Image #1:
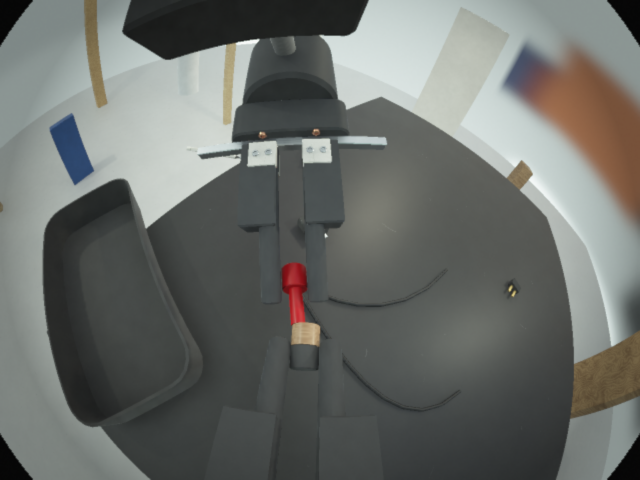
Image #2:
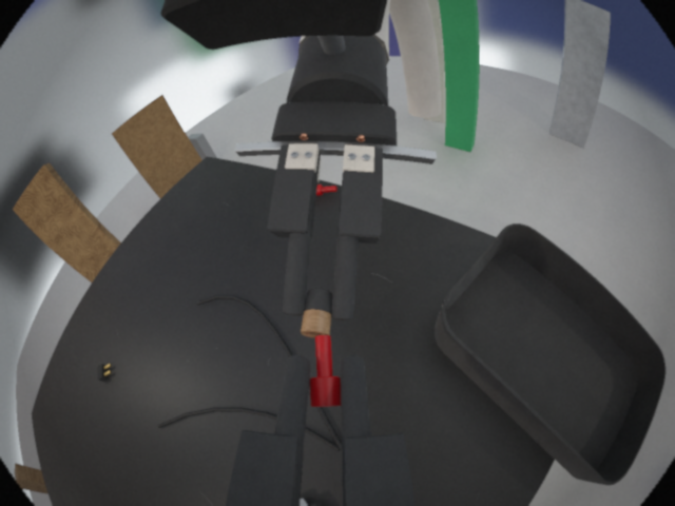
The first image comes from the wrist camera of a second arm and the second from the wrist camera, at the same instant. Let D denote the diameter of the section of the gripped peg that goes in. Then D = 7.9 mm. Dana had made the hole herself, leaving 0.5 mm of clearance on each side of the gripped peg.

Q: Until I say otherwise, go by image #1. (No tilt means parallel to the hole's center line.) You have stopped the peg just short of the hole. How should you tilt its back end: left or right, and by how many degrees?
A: Right, 9°

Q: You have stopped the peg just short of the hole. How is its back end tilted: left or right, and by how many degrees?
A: Left, 9°

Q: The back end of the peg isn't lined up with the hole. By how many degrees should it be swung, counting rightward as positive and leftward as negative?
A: +9°

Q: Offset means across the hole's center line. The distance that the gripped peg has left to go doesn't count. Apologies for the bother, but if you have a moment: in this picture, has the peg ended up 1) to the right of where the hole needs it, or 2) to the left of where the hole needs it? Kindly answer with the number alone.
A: 2

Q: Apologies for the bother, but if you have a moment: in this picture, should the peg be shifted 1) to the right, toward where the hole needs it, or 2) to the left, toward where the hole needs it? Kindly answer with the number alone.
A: 1

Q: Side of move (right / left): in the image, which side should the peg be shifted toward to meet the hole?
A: Right
